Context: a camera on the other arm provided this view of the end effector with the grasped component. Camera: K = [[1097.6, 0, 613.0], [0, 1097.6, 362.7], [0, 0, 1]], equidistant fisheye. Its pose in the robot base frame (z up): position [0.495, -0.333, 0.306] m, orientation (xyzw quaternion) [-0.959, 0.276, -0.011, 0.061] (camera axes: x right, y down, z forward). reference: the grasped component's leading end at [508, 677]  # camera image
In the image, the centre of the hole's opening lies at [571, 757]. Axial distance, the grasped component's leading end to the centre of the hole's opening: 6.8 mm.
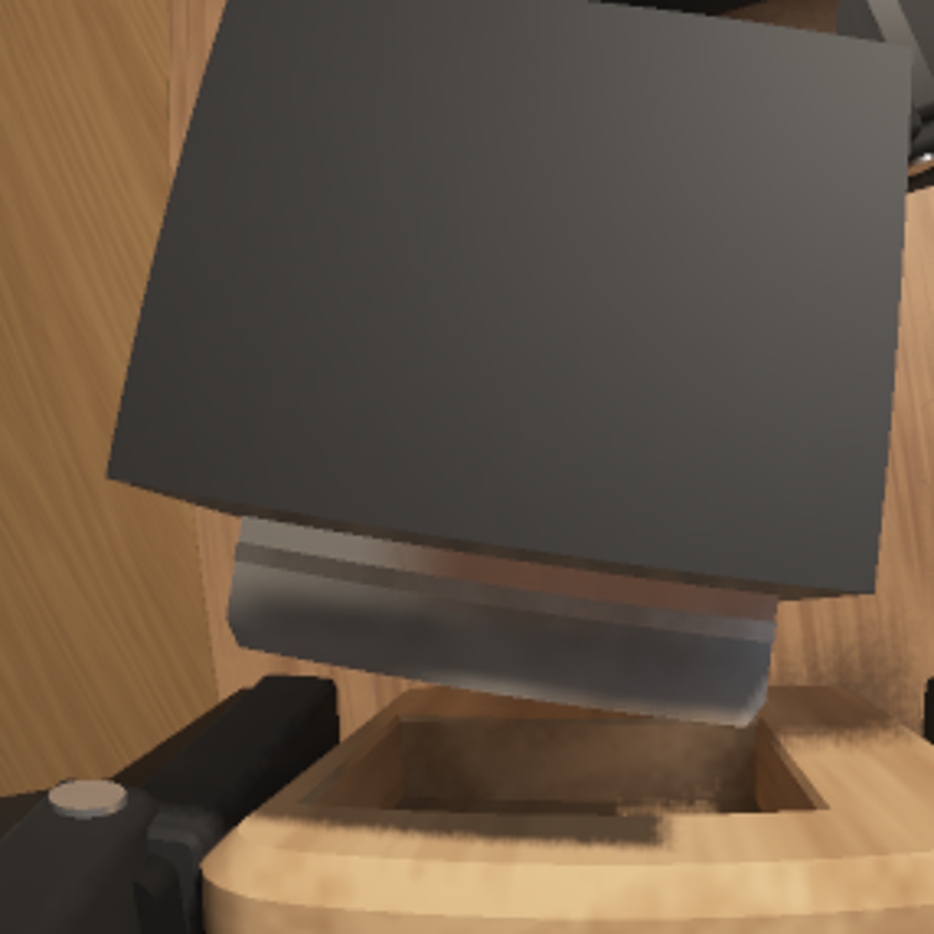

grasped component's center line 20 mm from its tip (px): [551, 386]
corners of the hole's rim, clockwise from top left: [306, 802], [401, 715], [756, 718], [822, 808]
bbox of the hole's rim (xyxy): [306, 715, 822, 808]
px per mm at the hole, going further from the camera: 3.0
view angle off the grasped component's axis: 86 degrees
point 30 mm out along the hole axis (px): [571, 346]
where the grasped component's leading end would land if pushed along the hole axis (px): [509, 775]
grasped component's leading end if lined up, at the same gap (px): [571, 666]
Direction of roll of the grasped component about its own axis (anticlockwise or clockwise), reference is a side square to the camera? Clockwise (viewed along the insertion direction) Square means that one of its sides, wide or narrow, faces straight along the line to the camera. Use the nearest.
clockwise
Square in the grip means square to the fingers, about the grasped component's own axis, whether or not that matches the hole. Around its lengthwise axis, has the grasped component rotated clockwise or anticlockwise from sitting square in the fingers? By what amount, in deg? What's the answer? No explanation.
0 degrees
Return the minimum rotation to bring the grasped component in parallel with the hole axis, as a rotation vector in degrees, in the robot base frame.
[4, -3, 8]
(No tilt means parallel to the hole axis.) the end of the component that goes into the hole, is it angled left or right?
left
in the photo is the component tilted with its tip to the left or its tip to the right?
left
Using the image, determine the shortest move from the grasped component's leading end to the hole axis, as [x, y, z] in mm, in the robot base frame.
[3.2, -2.1, -5.9]
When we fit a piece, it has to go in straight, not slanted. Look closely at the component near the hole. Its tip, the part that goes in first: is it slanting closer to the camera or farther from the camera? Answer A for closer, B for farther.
A
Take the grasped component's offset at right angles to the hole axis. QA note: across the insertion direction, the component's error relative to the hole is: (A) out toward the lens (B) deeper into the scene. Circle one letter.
A
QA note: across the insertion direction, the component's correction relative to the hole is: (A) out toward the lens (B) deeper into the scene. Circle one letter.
B
